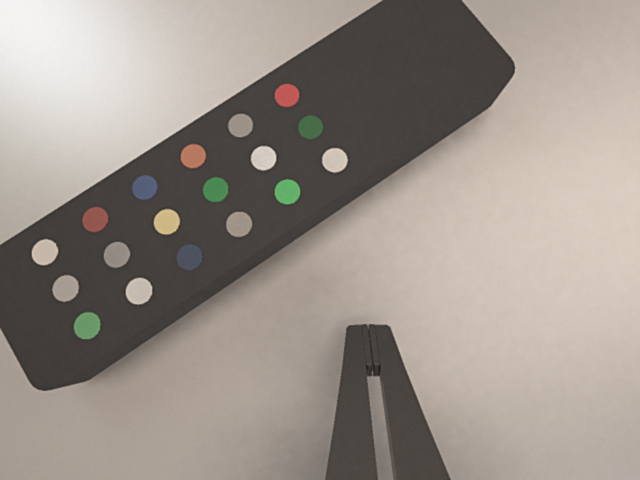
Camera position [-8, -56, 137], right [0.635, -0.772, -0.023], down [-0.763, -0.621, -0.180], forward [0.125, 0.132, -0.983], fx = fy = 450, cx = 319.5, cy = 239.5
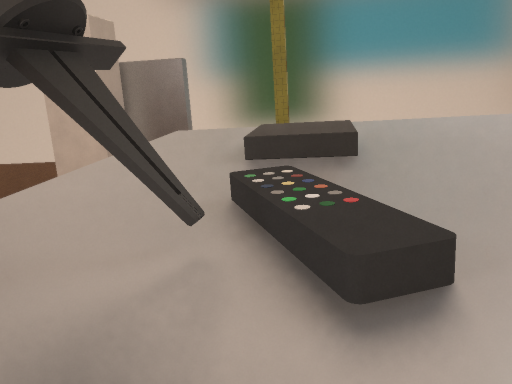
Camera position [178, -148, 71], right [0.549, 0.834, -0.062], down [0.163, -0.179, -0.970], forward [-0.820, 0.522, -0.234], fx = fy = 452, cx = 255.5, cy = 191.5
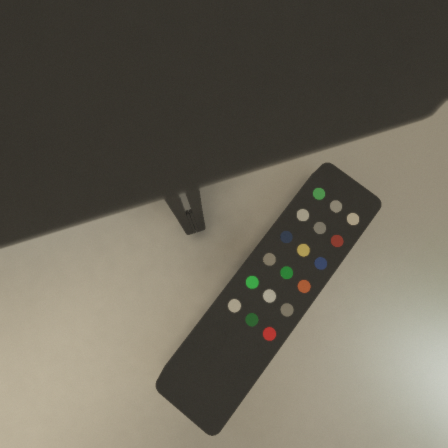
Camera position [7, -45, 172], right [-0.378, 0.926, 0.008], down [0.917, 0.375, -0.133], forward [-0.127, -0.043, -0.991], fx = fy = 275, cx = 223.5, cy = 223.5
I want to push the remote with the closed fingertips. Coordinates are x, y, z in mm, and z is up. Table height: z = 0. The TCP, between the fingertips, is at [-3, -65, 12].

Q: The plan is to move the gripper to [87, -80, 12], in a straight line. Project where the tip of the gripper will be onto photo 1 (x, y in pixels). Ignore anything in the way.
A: [600, 120]

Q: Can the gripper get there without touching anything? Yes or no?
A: Yes

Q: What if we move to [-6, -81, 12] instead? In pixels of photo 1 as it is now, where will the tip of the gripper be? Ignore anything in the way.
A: [407, 376]

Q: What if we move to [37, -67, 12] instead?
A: [460, 220]

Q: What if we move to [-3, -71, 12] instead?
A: [384, 343]
